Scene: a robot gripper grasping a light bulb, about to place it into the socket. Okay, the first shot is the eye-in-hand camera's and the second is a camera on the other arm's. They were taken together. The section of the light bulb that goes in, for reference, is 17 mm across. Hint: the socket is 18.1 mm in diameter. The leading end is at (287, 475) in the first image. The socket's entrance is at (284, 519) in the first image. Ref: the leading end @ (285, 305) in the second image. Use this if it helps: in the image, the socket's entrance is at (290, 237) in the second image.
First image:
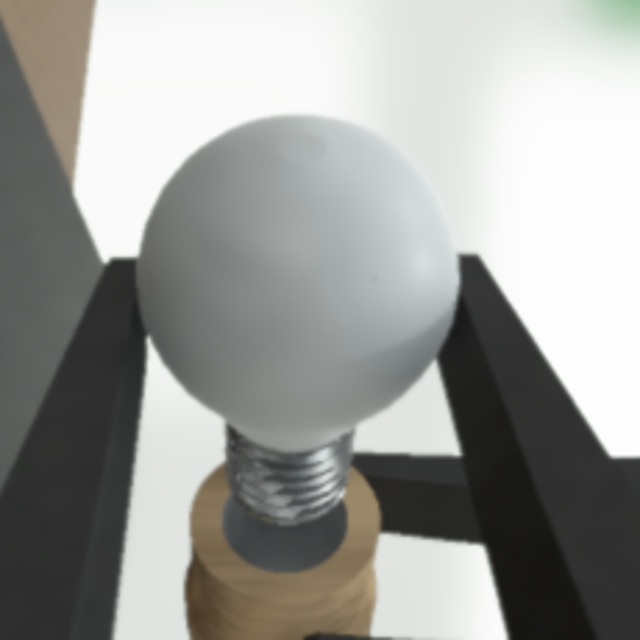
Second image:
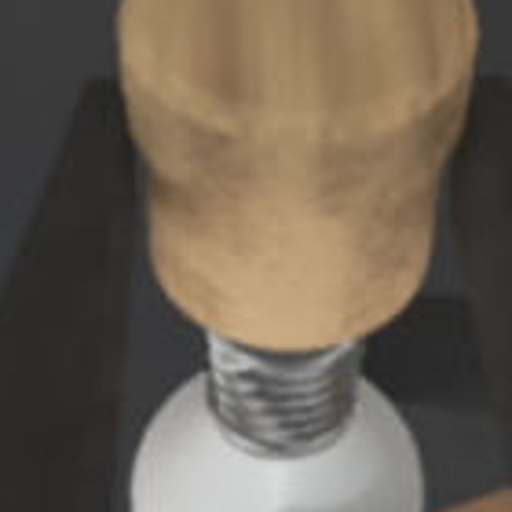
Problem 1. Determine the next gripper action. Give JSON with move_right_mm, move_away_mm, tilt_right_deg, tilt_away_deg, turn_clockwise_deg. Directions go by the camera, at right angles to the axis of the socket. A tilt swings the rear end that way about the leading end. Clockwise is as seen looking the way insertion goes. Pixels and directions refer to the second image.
{"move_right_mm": 0.2, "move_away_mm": 0.0, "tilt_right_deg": 0, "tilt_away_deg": 0, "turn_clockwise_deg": 0}
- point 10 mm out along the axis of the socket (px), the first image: (287, 479)
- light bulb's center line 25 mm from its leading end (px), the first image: (293, 353)
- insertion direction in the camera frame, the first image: [0.03, 0.80, 0.60]
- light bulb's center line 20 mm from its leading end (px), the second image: (281, 413)
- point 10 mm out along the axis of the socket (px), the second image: (287, 301)
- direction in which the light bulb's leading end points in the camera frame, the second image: [-0.02, -0.79, -0.61]
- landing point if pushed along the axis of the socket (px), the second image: (288, 237)
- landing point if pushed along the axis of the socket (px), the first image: (284, 518)
